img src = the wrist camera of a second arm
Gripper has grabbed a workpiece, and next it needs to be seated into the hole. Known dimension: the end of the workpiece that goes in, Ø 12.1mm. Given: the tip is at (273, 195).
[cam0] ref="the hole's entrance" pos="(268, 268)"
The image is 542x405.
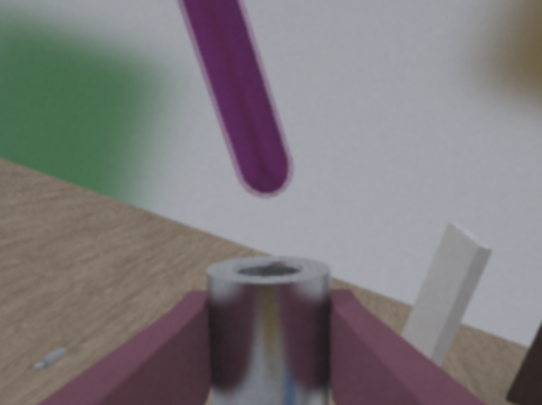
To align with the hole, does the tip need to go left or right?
Left

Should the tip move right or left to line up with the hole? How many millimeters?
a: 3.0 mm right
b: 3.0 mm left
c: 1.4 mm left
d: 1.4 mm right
c

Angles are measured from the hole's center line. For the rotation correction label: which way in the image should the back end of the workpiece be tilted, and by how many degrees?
Right, 17°

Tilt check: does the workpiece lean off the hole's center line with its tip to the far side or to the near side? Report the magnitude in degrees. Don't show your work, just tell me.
2° to the far side

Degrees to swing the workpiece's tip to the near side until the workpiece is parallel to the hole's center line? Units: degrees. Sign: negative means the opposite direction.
2

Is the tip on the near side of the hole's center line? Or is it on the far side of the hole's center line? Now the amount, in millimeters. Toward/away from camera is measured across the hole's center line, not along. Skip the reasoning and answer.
5.5 mm to the near side

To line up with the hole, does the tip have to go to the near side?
No
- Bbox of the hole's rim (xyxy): [236, 261, 300, 275]
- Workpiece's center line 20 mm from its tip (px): (243, 100)
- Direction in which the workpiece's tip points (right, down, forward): [0.31, 0.90, 0.31]
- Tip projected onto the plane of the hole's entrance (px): (274, 273)
